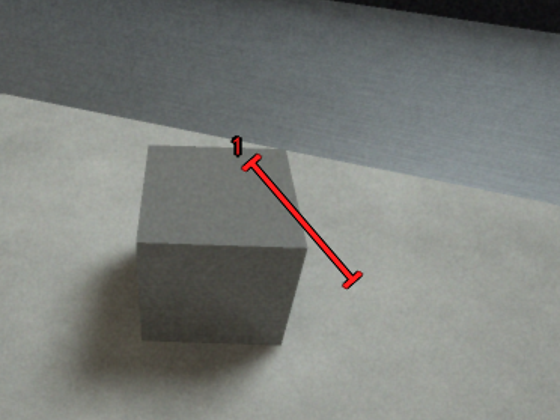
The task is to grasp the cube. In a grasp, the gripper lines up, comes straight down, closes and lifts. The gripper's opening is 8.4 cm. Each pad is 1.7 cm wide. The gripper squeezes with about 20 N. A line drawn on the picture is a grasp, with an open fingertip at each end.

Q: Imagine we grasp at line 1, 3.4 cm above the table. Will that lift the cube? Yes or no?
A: No
